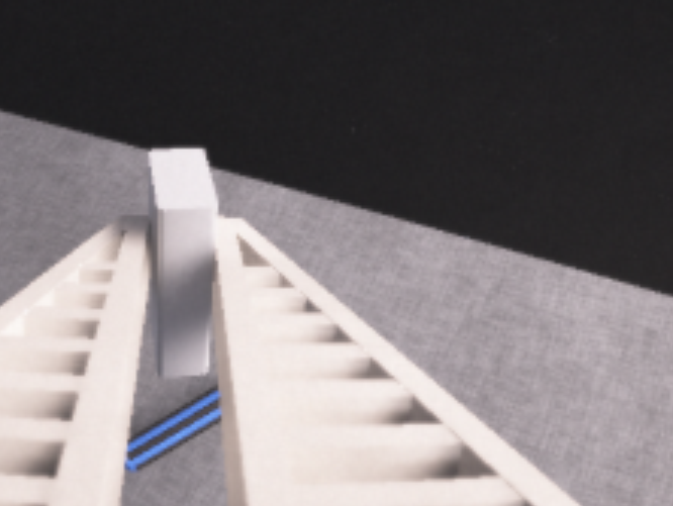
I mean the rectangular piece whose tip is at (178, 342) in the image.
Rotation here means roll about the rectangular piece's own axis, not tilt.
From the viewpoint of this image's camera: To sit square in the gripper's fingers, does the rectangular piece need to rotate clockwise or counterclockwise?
clockwise
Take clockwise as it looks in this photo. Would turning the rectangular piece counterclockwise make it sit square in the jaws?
no
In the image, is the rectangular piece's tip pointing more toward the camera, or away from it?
away
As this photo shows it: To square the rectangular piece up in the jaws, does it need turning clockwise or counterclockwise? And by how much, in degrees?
clockwise, 8°
